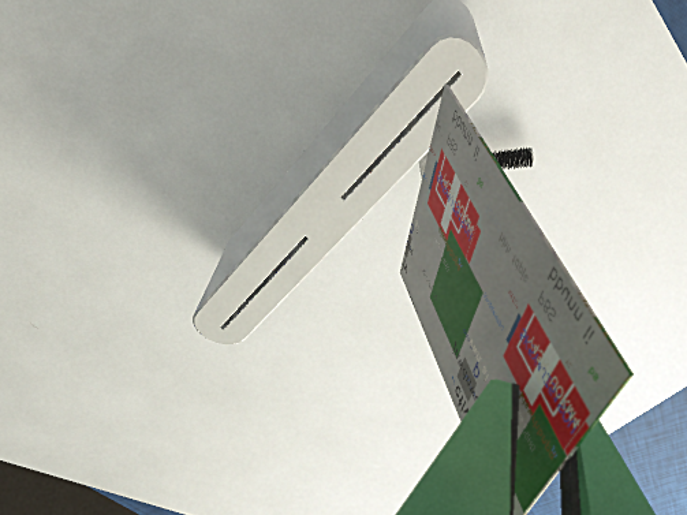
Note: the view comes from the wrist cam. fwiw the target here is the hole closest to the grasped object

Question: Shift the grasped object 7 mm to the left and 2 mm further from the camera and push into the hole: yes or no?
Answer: No. Tilt the grasped object's rear end 17 degrees to the left and 8 degrees nearer to the camera, pivoting on its tip. Roll it 30 degrees clockwise, as seen from its rear end. Then make that move, and guide it straight in.

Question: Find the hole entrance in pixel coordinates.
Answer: x=397, y=140

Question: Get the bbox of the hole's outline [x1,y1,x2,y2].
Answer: [342, 73, 459, 198]

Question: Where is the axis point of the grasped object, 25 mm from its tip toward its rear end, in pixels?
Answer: x=451, y=253

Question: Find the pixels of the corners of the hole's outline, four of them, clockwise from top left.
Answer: x=455, y=73, x=459, y=77, x=345, y=198, x=342, y=195

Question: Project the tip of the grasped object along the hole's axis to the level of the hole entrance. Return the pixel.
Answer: x=420, y=137

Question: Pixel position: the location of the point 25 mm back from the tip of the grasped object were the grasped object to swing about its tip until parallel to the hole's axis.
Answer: x=420, y=240
